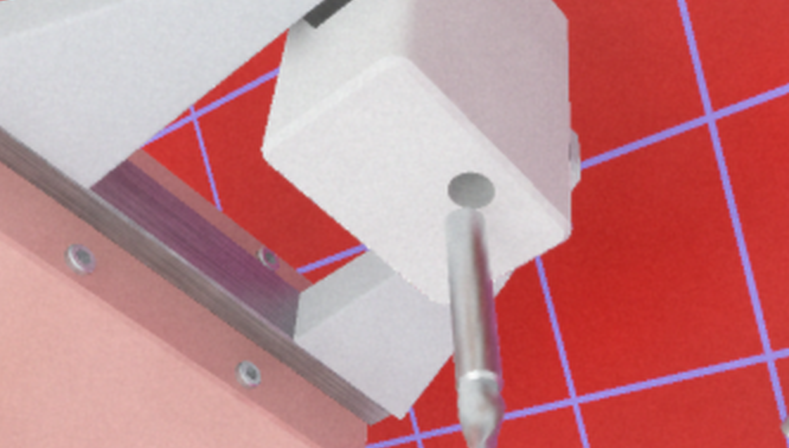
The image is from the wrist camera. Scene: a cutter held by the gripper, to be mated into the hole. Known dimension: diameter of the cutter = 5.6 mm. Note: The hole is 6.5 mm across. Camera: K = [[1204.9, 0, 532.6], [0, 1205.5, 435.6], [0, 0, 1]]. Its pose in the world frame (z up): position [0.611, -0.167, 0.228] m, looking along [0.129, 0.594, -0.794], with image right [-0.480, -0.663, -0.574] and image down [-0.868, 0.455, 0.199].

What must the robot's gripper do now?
Swing the cutter's tail end 6 degrees left, pivoting on its leading end. Move the cutter 0.6 mm right and 2.0 mm to the near side. Then guide it straight in.

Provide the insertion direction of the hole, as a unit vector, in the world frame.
[0.76, 0.00, -0.65]

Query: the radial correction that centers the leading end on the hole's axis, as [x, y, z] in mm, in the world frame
[0.4, -2.0, 0.5]

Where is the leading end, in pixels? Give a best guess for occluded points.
(464, 220)

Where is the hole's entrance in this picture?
(471, 191)

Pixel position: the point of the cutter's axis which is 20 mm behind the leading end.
(474, 330)

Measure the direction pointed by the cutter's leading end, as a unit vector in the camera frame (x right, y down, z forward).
[-0.10, -0.79, 0.61]

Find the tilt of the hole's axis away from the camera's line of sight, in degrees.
41

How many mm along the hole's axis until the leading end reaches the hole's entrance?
3.8 mm

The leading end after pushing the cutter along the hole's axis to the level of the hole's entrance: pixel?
(465, 202)
